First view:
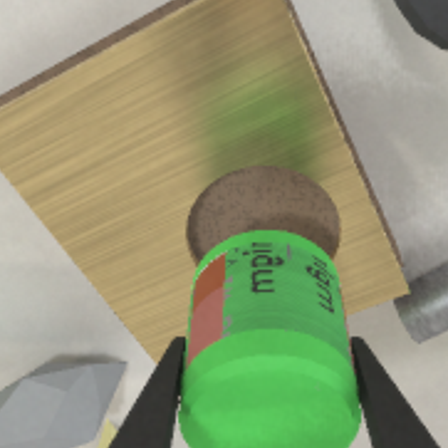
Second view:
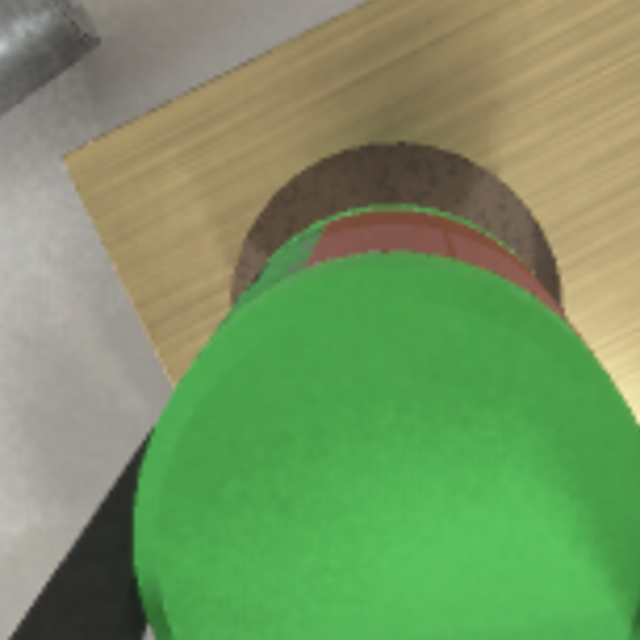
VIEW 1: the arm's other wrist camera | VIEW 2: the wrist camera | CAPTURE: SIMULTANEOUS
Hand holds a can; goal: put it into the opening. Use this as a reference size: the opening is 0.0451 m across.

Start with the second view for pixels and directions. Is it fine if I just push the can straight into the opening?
Yes. It's lined up and straight, so slide it straight in.
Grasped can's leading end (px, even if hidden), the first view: (265, 288)
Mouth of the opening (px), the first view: (263, 236)
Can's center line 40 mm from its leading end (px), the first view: (269, 401)
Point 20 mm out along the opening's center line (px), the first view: (264, 277)
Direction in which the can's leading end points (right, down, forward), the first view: [0.00, -0.65, 0.76]
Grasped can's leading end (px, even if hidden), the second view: (395, 373)
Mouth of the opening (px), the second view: (395, 308)
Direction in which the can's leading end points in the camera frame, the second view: [0.04, 0.06, 1.00]
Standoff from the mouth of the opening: 28 mm
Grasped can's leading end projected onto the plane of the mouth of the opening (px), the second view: (395, 322)
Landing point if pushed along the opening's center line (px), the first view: (263, 231)

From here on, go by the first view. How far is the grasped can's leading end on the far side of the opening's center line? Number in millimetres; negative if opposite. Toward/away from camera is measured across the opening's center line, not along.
-2

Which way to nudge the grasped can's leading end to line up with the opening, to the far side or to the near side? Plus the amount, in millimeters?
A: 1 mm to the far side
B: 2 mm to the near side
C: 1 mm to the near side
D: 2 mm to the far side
D
